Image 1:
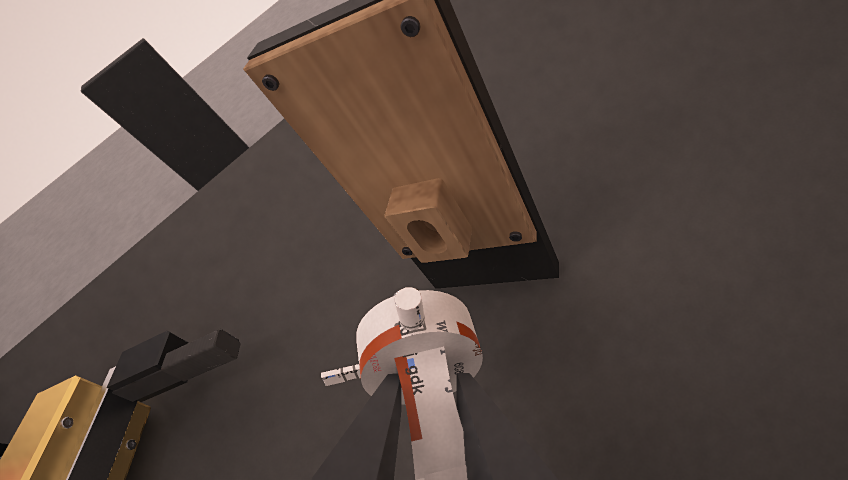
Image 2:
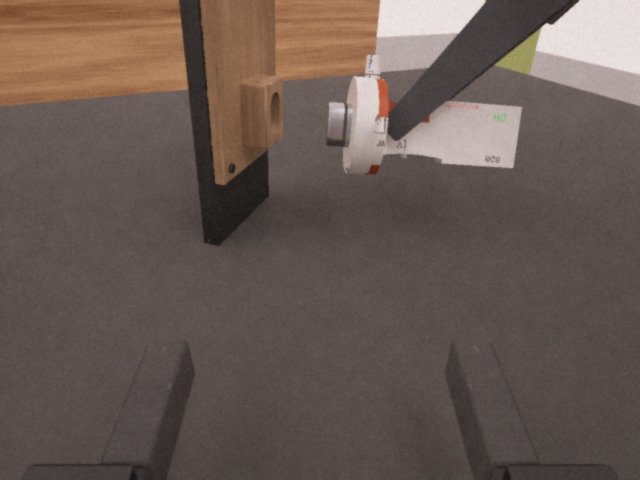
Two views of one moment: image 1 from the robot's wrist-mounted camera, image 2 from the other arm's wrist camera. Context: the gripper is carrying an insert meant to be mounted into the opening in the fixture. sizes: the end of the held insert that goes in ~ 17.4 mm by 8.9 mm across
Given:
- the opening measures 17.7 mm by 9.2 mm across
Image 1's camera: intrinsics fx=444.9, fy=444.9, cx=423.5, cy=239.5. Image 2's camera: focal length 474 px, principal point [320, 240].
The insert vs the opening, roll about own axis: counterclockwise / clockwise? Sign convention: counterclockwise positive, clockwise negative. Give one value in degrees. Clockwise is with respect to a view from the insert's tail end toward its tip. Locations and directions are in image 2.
-21
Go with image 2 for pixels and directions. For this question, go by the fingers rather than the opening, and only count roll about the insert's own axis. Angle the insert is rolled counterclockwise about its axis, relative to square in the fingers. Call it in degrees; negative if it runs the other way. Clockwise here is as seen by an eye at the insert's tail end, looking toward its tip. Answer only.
5
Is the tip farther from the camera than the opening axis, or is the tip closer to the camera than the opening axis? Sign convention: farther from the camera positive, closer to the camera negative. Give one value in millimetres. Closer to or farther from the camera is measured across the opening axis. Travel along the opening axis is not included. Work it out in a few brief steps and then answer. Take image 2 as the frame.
Image 2: tip at [327, 124], opening at [275, 113]
Image 1: tip at [408, 304], opening at [427, 237]
Let g be the gap along the axis, d the offset away from image 2's camera, and s the offset downward in image 2
s ≈ 1.2 mm
In image 2 it looks 21.3 mm out along the axis: 0.92 g + 0.38 d = 21.3
In image 1 it looks -1.1 mm across the axis (right is positive): 0.97 d + 0.25 s = -1.1
Solving: g = 23.7 mm, d = -1.4 mm
Answer: -1.4
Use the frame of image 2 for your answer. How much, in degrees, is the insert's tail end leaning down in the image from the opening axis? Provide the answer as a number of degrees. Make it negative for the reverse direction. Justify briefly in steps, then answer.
Tip at [327, 124]
50 mm back along its center line: [445, 133]
If it were straight, that would be at [451, 142]
The difference has a component of 9.1 px up in the image
At about 2.58 px/mm, that's 9.1 / 2.58 = 3.5 mm
Its tail end leans asin(3.5 / 50) = 4° that way, so its tip points down in the image
Answer: -4
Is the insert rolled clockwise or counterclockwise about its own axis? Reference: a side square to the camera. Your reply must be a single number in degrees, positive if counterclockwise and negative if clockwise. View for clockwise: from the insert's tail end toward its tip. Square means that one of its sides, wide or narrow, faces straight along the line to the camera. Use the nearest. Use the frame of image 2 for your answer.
-3
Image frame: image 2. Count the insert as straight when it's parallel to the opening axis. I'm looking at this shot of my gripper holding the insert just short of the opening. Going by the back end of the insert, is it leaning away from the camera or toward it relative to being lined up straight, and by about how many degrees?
Away from the camera, 23°
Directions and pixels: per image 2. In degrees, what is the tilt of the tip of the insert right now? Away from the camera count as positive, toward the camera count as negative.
-23°
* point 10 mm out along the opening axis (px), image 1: [421, 263]
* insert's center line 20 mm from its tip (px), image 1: [422, 367]
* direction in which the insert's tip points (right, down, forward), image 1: [-0.20, -0.72, 0.67]
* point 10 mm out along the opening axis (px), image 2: [297, 116]
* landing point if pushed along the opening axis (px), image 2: [273, 116]
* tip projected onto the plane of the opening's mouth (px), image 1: [423, 239]
